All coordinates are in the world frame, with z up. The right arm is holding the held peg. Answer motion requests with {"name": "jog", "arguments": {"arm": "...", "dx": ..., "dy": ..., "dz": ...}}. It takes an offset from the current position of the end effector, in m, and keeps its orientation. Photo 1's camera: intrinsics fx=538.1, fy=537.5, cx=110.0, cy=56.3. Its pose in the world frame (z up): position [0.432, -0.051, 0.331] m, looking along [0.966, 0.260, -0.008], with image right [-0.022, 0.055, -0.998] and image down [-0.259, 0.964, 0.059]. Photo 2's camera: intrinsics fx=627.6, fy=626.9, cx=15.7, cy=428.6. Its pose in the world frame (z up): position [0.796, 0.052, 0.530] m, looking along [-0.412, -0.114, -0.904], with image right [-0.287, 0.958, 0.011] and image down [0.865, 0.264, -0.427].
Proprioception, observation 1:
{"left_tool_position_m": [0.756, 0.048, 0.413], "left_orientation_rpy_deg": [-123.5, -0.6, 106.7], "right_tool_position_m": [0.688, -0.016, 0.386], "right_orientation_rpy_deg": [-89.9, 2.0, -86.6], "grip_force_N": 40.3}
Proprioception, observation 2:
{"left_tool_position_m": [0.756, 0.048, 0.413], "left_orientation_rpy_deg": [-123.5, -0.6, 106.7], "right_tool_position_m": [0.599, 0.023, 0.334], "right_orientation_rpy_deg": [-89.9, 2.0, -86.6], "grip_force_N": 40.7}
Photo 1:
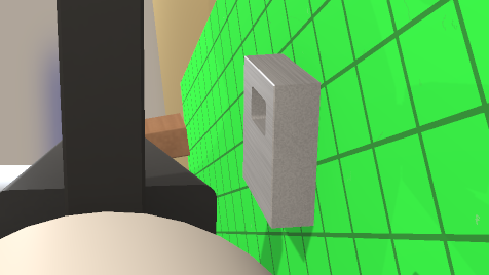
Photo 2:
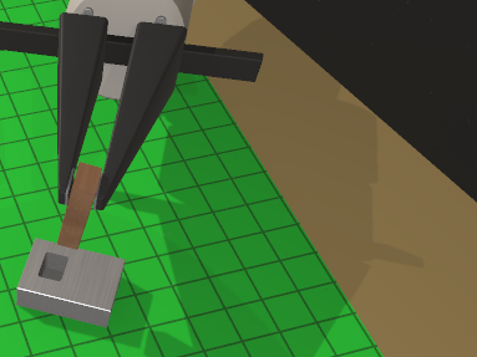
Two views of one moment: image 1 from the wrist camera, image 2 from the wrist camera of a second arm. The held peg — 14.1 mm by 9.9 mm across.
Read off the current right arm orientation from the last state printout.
[-89.9, 2.0, -86.6]
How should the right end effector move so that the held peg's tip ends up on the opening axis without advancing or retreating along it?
{"name": "jog", "arguments": {"arm": "right", "dx": 0.000, "dy": -0.006, "dz": 0.000}}
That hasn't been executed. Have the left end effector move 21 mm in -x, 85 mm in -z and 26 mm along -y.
{"name": "jog", "arguments": {"arm": "left", "dx": -0.021, "dy": -0.026, "dz": -0.085}}
